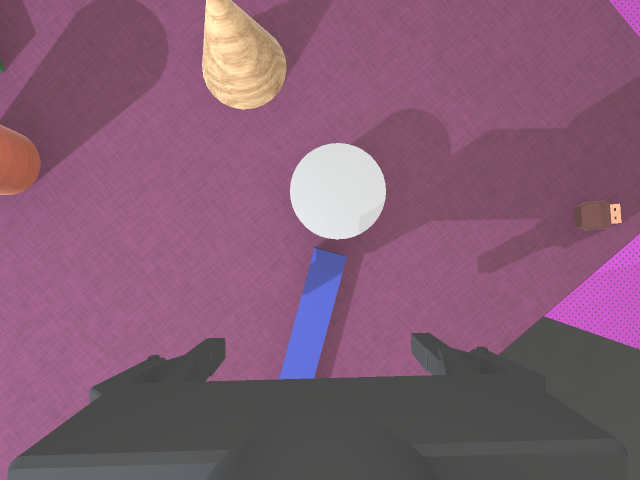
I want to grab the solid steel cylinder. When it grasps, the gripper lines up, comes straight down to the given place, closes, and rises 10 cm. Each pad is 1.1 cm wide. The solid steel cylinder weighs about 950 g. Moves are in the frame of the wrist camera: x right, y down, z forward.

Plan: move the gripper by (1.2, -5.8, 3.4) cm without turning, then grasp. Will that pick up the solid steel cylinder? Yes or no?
No

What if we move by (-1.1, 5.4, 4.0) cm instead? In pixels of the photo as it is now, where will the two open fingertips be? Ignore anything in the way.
(228, 406) and (377, 402)

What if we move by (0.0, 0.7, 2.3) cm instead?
(236, 345) and (400, 341)

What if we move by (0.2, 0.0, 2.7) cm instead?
(242, 332) and (402, 328)
